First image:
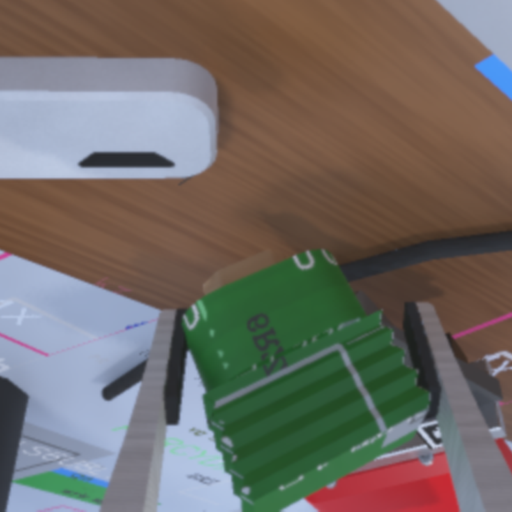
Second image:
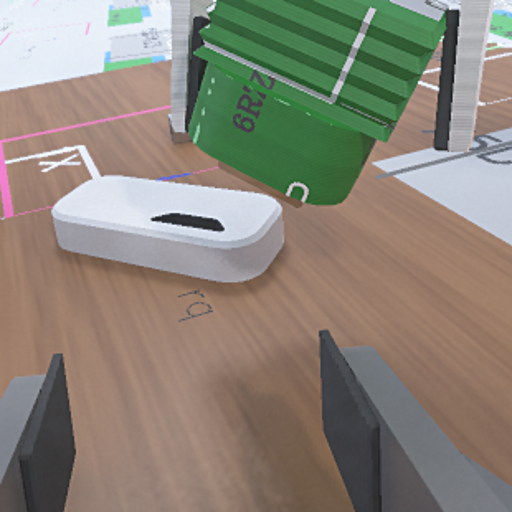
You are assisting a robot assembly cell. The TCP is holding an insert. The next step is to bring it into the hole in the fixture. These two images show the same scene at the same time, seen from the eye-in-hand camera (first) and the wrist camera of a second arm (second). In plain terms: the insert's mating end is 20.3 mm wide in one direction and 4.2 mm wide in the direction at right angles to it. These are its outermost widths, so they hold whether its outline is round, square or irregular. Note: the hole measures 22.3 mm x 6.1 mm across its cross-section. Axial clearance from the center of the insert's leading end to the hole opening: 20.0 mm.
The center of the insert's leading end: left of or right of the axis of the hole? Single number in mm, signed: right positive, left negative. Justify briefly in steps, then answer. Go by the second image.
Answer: Tip at [260, 183], hole at [189, 220]
Gap along the axis ≈ 20.0 mm
Pushed straight in, it lands at [266, 262]
Its miss has a component of 71.8 px right
Scale that way ≈ 4.04 px/mm
Offset = 71.8 / 4.04 = 17.8 mm
So: 17.8
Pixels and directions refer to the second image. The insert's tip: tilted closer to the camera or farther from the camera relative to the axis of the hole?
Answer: farther
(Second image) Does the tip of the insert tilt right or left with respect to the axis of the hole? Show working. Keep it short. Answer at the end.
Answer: Tip at [260, 183]
30 mm back along its center line: [309, 61]
If it were straight, that would be at [251, 47]
The difference has a component of 54.1 px right
At about 5.17 px/mm, that's 54.1 / 5.17 = 10.5 mm
Its back end leans asin(10.5 / 30) = 20° that way, so its tip points left
So: left
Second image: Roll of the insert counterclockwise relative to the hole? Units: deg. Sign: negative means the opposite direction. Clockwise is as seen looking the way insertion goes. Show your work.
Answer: Across its tip, its midline runs from [222, 164] to [300, 203]
Matched to the hole, that would run from [223, 164] to [299, 204]
So it's rolled about 1° counterclockwise
So: 1
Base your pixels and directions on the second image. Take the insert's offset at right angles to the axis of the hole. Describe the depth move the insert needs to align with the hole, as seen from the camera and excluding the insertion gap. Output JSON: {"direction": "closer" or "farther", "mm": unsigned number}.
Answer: {"direction": "farther", "mm": 23.9}
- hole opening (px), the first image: [125, 159]
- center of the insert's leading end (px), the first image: [242, 264]
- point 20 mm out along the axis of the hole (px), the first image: [114, 235]
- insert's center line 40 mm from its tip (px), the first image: [324, 433]
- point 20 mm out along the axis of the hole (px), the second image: [181, 151]
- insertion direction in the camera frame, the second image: [0.11, 0.91, 0.39]
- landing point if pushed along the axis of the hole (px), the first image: [243, 190]
